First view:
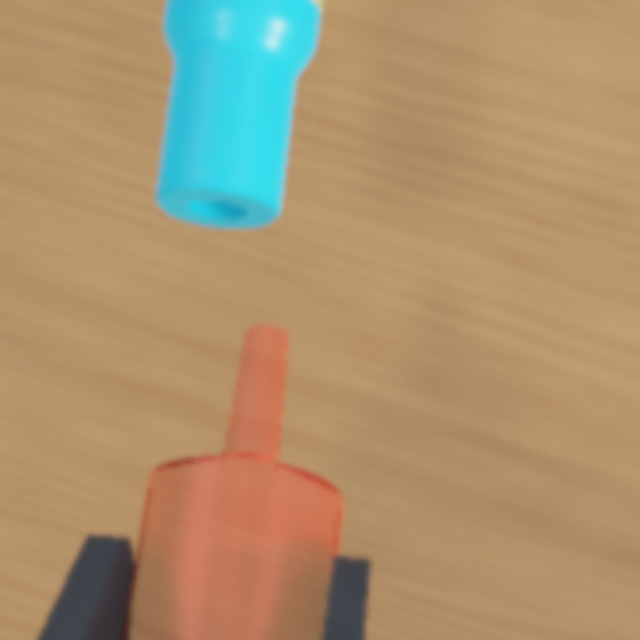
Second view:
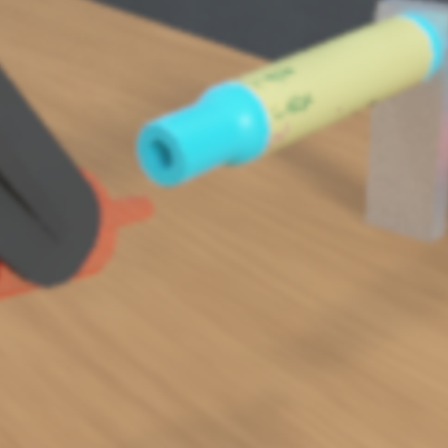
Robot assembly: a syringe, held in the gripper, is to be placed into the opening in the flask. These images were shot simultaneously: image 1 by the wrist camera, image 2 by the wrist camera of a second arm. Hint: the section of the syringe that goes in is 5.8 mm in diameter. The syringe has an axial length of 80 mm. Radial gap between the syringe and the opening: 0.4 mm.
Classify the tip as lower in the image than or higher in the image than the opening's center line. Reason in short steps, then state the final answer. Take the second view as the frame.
Tip at (144, 207), opening at (160, 155)
Gap along the axis ≈ 11.6 mm
Pushed straight in, it lands at (185, 188)
Its miss has a component of 40.2 px down in the image
Scale that way ≈ 5.08 px/mm
Offset = 40.2 / 5.08 = 7.9 mm
Answer: lower

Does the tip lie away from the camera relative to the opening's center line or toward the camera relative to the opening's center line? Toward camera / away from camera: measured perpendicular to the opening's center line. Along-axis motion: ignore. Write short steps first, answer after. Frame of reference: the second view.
The second view: tip at (144, 207), opening at (160, 155)
The first view: tip at (267, 333), opening at (217, 209)
Let g be the gap along the axis, d the offset away from the second view's camera, and s the offset downward in the second view
s ≈ 7.9 mm
In the second view it looks 6.5 mm out along the axis: 0.73 g + 0.68 d - 0.02 s = 6.5
In the first view it looks 7.0 mm across the axis (right is positive): -0.79 d + 0.61 s = 7.0
Solving: g = 11.7 mm, d = -2.8 mm
Answer: toward
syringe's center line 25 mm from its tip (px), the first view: (236, 561)
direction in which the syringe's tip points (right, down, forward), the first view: [0.08, -0.85, 0.52]
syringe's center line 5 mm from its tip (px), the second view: (126, 211)
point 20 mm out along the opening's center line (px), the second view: (88, 186)
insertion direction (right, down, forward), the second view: [0.70, -0.37, 0.61]
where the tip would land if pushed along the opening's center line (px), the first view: (279, 230)
